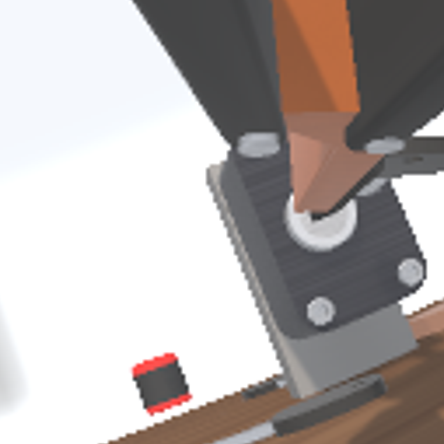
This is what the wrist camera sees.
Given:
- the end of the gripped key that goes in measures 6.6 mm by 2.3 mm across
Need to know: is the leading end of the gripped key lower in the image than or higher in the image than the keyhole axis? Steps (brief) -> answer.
Leading end at (358, 191), keyhole at (323, 212)
Gap along the axis ≈ 9.5 mm
Pushed straight in, it lands at (349, 200)
Its miss has a component of 11.8 px up in the image
Scale that way ≈ 3.97 px/mm
Offset = 11.8 / 3.97 = 3.0 mm
Answer: higher

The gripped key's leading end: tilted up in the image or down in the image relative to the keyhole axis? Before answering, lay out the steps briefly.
Leading end at (358, 191)
50 mm back along its center line: (411, 151)
If it were straight, that would be at (428, 123)
The difference has a component of 27.2 px down in the image
At about 5.43 px/mm, that's 27.2 / 5.43 = 5.0 mm
Its rear end leans asin(5.0 / 50) = 6° that way, so its leading end points up in the image
Answer: up

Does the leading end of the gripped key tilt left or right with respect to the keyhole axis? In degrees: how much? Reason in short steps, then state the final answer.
Leading end at (358, 191)
50 mm back along its center line: (411, 151)
If it were straight, that would be at (428, 123)
The difference has a component of 19.4 px left
At about 5.19 px/mm, that's 19.4 / 5.19 = 3.7 mm
Its rear end leans asin(3.7 / 50) = 4° that way, so its leading end points right
Answer: right, 4°
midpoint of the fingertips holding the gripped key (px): (401, 159)
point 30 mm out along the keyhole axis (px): (353, 181)
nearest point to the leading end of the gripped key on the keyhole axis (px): (331, 203)
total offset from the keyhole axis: 7.5 mm
